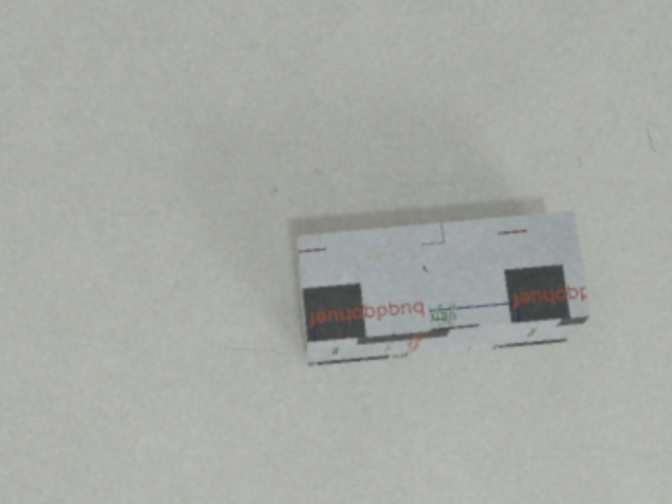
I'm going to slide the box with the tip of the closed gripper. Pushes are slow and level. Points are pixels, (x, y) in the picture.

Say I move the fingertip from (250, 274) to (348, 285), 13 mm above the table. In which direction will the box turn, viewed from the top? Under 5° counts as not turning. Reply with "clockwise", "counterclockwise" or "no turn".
no turn
